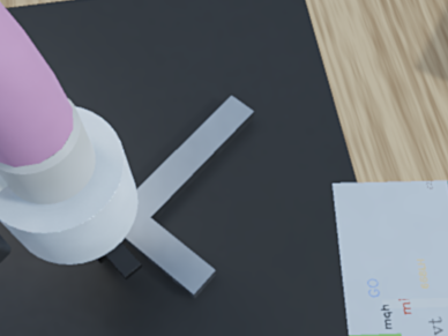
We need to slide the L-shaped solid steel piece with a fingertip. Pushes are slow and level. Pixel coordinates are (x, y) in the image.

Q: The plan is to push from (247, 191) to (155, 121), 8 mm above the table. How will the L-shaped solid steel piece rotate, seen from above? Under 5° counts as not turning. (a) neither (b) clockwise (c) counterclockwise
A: c
